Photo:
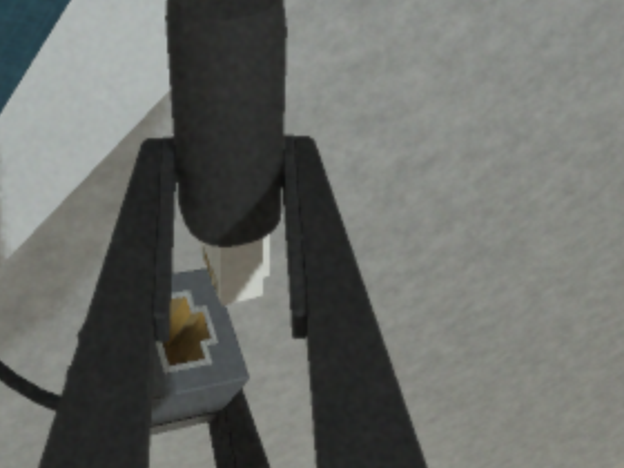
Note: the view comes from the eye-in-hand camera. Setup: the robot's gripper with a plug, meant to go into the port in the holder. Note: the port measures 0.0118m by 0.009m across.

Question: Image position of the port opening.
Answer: [177, 330]

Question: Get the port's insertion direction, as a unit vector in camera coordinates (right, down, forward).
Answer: [-0.33, 0.55, 0.77]

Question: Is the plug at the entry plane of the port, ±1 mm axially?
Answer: No

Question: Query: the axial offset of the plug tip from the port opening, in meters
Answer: 0.0217

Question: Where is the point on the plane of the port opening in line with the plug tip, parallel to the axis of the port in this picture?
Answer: [190, 328]

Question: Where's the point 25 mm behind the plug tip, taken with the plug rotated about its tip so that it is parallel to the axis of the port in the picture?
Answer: [288, 194]

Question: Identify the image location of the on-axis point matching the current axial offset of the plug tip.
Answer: [216, 275]

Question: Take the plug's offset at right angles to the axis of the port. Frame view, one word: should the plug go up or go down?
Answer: down

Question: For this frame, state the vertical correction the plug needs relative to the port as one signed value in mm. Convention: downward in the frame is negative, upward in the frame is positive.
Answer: -0.7 mm

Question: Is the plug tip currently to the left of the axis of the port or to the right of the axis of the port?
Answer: Right

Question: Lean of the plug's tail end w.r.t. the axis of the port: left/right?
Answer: Left

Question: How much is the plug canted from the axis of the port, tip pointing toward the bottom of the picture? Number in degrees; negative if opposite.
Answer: 12

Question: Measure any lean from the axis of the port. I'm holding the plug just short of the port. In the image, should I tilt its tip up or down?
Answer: Up
